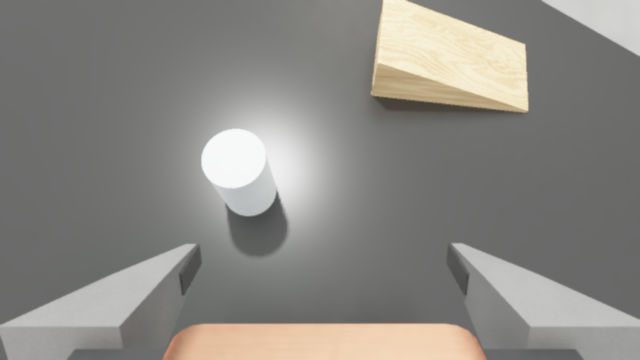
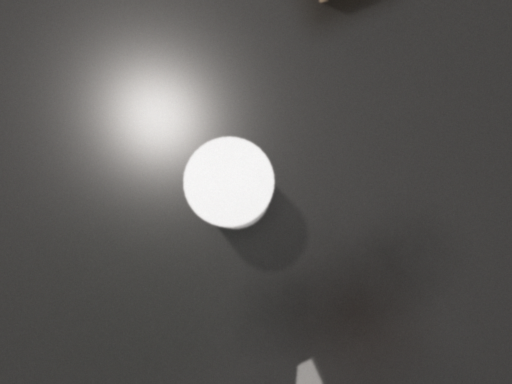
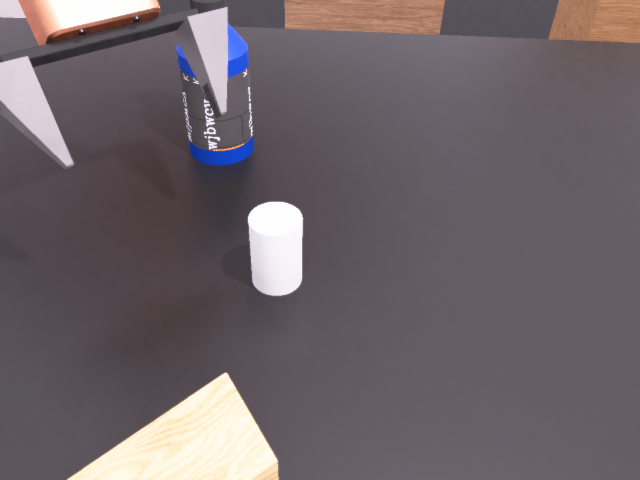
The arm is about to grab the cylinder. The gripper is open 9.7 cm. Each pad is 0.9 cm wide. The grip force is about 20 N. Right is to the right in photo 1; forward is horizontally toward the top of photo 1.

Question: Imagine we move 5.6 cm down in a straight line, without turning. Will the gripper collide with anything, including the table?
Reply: No.
